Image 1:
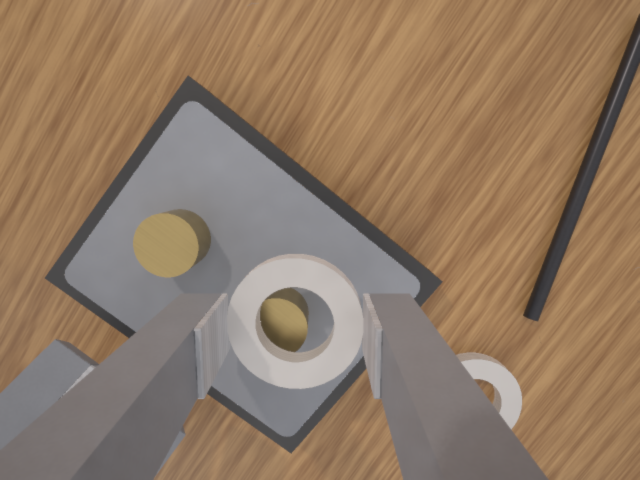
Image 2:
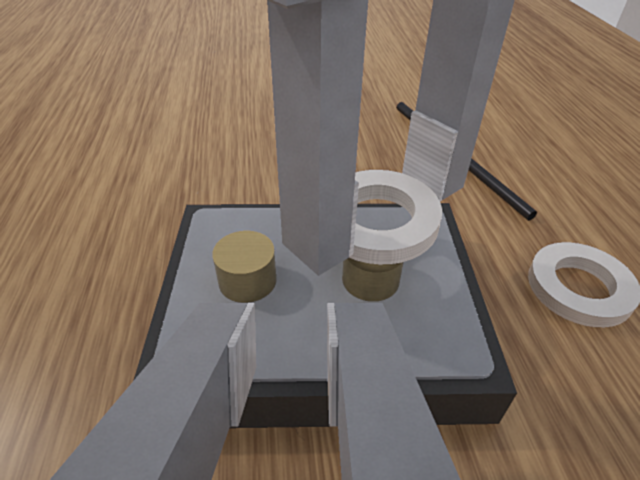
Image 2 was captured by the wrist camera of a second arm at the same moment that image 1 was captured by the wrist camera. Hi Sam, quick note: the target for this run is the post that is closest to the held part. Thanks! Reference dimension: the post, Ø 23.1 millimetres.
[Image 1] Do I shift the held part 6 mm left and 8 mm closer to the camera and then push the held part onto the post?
No. That move goes the wrong way. Tilt the held part's tail end 3 deg right, pivoting on its leading end. Move the held part 6 mm left and 8 mm farther from the camera. Then push it straight on.
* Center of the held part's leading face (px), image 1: (297, 317)
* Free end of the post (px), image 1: (276, 328)
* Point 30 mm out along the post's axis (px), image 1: (264, 368)
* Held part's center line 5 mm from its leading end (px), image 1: (295, 322)
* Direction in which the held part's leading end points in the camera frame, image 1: [0.05, -0.17, 0.98]
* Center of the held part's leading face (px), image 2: (378, 221)
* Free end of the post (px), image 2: (374, 250)
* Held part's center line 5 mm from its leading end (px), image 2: (379, 211)
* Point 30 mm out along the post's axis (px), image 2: (382, 185)
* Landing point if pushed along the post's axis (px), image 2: (377, 232)
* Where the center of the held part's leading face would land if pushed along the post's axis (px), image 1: (297, 311)
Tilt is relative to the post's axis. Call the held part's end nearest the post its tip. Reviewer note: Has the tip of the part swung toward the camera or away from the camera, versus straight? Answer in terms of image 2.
The tip has swung 2° away from the camera.
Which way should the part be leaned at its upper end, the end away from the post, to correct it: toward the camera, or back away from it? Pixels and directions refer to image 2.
Back away from it
